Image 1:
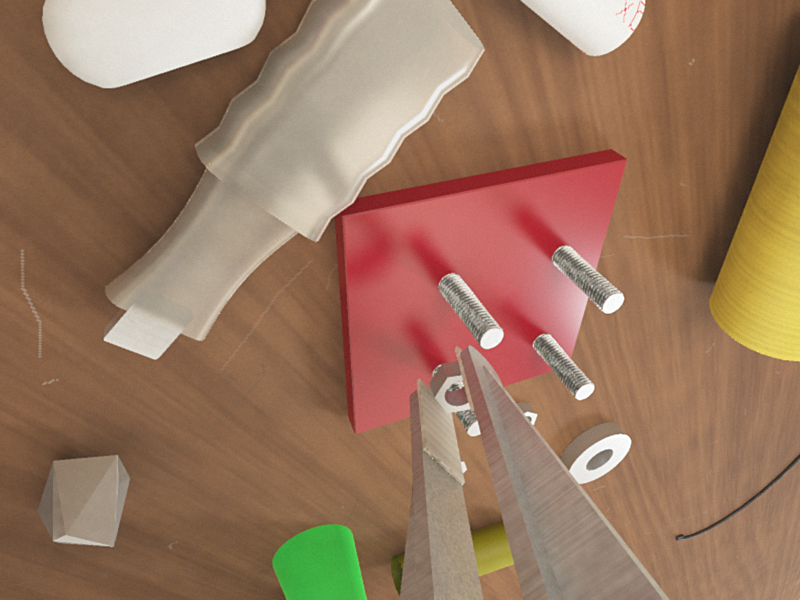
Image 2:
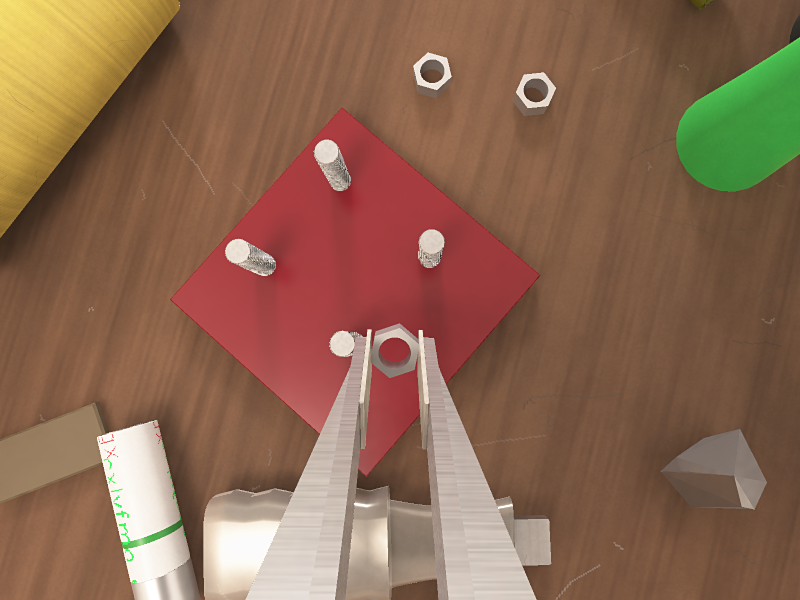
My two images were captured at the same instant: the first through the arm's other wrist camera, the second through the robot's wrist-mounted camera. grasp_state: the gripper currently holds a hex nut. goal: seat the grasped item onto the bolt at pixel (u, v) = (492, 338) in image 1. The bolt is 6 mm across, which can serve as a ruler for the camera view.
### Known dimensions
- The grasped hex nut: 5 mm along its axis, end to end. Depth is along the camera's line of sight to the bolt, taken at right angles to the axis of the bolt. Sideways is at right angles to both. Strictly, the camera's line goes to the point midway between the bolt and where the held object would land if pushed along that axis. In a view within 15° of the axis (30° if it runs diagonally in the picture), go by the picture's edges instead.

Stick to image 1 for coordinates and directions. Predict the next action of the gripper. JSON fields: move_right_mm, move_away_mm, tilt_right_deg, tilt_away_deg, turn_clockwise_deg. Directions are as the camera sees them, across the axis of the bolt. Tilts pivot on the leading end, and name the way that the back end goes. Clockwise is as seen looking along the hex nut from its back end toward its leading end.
{"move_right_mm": 11.7, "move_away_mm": -1.8, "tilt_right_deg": 5, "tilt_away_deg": 13, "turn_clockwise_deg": 0}
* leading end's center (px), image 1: (453, 378)
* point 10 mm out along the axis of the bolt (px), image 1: (516, 370)
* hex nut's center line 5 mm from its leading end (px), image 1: (460, 393)
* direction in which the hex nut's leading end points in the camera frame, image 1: [-0.20, -0.50, 0.84]
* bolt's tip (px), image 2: (342, 343)
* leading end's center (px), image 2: (394, 347)
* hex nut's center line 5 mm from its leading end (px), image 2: (394, 353)
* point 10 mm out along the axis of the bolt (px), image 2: (334, 344)
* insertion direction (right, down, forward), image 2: [0.02, 0.06, 1.00]
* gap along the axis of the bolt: 1.5 mm
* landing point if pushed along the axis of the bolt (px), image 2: (395, 347)
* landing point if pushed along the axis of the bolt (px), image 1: (450, 373)
